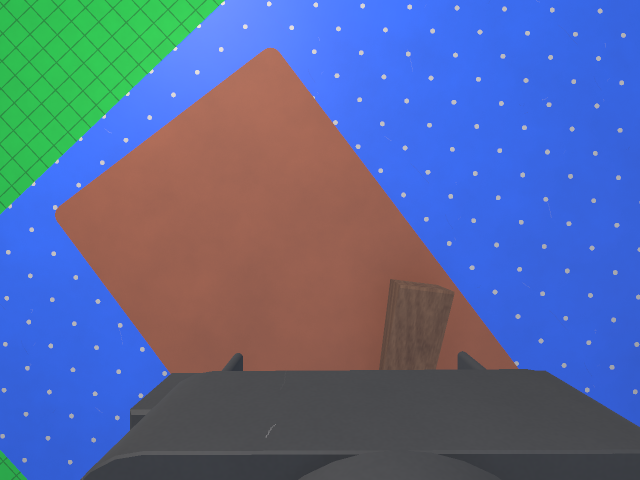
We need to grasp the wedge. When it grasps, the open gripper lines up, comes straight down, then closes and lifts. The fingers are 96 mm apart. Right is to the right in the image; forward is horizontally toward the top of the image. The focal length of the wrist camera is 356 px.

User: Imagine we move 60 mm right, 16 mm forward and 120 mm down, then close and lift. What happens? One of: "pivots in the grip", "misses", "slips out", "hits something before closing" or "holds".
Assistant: holds

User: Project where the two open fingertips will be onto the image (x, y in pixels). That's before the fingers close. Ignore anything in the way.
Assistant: (354, 292) and (477, 291)
